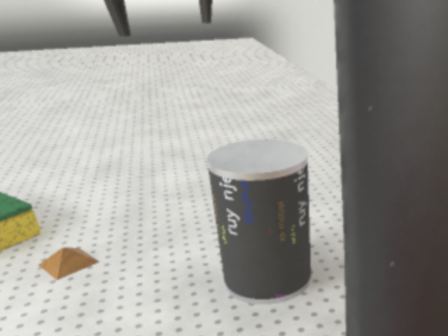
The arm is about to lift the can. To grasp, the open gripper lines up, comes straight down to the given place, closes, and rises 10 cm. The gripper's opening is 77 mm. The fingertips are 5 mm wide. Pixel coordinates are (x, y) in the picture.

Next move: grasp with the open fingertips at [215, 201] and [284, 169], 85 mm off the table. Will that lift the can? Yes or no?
Yes
